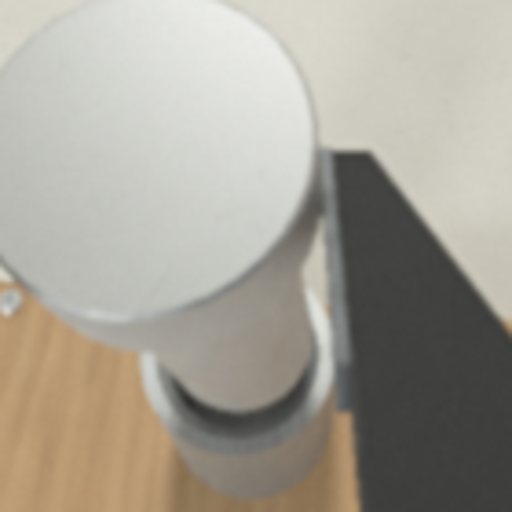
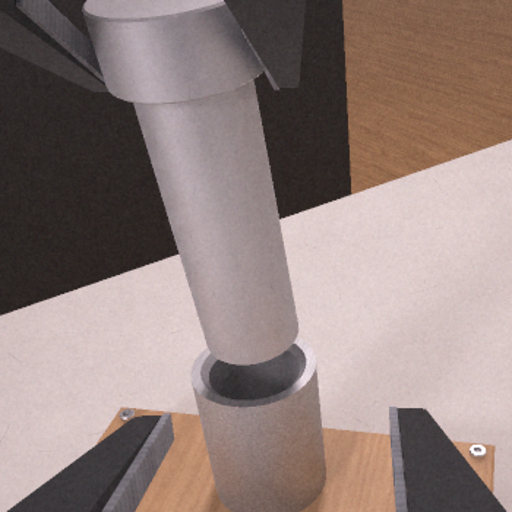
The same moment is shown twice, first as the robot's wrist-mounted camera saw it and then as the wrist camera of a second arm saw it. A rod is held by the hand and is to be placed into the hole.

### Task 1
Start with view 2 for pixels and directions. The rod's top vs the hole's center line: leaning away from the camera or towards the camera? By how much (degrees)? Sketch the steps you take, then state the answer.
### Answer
If it were straight, the rod would be seen about 56° from end-on
It's seen about 51° from end-on
Its top leans 56 - 51 = 5° towards the camera, so its tip points away from the camera
=> Towards, 5 degrees

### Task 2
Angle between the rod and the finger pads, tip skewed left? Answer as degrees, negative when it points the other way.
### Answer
-2

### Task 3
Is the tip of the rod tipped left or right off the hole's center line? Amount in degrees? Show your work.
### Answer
Tip at (252, 333)
50 mm back along its center line: (212, 166)
If it were straight, that would be at (225, 157)
The difference has a component of 14.2 px left
At about 4.39 px/mm, that's 14.2 / 4.39 = 3.2 mm
Its top leans asin(3.2 / 50) = 4° that way, so its tip points right
=> Right, 4 degrees

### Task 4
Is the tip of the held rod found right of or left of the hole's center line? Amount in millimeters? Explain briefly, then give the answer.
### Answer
Tip at (252, 333), hole at (253, 365)
Gap along the axis ≈ 11.5 mm
Pushed straight in, it lands at (257, 365)
Its miss has a component of 4.1 px right
Scale that way ≈ 3.54 px/mm
Offset = 4.1 / 3.54 = 1.2 mm
=> Right, 1.2 mm

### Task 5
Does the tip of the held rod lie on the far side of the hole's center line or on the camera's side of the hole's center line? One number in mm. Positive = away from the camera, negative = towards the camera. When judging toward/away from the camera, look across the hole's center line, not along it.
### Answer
-0.4

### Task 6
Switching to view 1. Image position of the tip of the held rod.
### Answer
(239, 333)

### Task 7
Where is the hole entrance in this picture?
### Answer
(237, 352)

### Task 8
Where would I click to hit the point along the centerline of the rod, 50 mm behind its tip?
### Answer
(196, 251)

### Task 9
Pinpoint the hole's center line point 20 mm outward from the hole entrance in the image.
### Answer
(228, 317)

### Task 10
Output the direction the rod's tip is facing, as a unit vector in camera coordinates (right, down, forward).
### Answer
[0.10, 0.46, 0.88]

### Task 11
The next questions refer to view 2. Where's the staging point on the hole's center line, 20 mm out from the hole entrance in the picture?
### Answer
(244, 306)

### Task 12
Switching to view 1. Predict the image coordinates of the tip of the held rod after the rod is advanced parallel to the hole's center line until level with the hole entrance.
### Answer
(244, 352)
